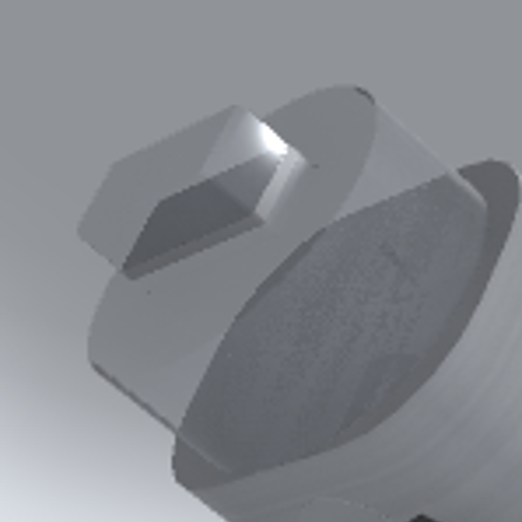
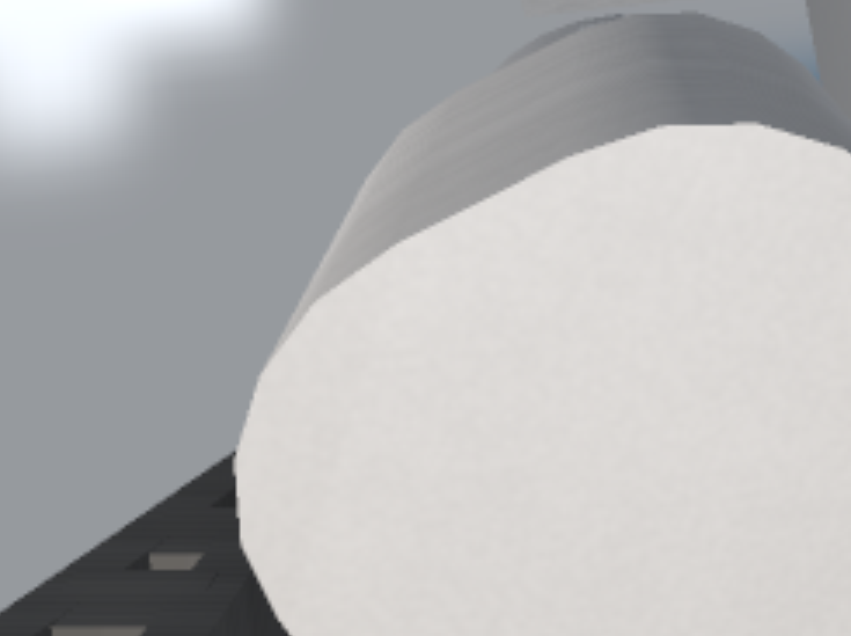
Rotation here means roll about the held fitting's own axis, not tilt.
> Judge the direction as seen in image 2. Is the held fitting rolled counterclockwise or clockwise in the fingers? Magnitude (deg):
26° counterclockwise
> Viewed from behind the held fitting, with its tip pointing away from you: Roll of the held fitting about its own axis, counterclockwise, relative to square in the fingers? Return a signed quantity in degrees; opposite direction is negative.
26
